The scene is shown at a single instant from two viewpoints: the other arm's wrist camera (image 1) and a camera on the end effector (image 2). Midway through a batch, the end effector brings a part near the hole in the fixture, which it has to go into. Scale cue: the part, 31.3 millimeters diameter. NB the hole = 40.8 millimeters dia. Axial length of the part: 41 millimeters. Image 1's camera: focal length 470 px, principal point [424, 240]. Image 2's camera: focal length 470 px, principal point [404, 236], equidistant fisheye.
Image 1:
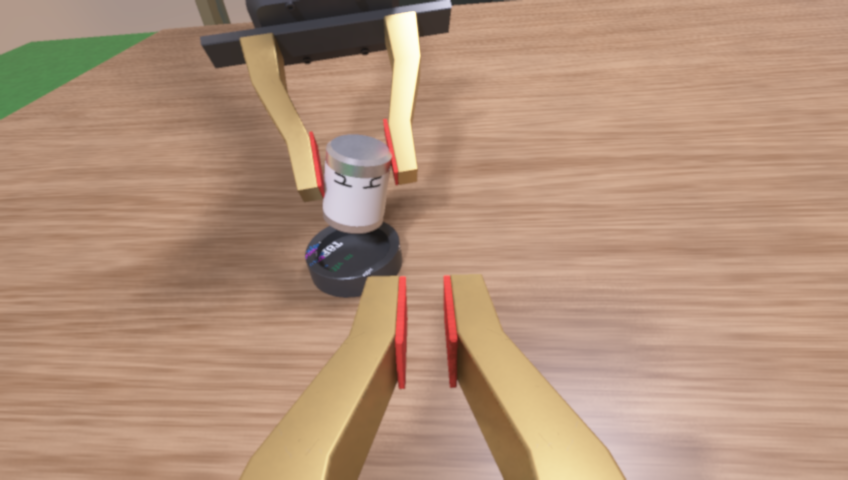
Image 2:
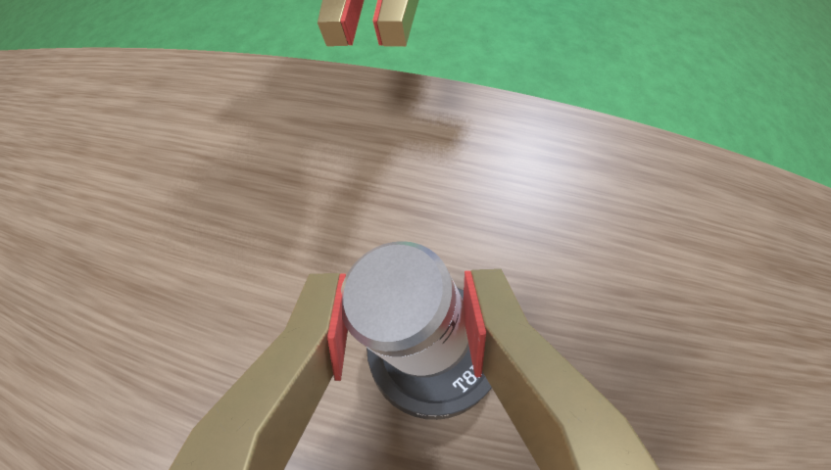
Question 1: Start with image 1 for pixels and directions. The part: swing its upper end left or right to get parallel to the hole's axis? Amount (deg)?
15° left
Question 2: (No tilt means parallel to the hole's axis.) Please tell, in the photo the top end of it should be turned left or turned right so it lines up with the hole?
left
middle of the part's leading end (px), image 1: [353, 218]
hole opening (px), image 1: [352, 245]
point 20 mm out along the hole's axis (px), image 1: [345, 216]
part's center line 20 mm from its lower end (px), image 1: [356, 185]
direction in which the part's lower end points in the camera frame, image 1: [-0.17, 0.80, 0.57]
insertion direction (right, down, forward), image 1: [0.09, 0.78, 0.63]
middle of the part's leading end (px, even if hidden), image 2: [427, 333]
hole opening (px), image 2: [436, 347]
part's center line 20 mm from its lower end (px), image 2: [412, 316]
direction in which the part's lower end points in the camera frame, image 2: [0.27, 0.45, 0.85]
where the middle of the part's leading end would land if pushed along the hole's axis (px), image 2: [426, 347]
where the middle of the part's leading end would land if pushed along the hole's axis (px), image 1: [359, 244]
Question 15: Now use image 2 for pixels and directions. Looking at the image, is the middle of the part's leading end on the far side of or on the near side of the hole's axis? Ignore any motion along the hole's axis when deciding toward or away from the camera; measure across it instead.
near side
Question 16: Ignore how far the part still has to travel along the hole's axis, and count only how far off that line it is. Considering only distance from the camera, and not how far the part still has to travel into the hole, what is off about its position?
It is too close to the camera
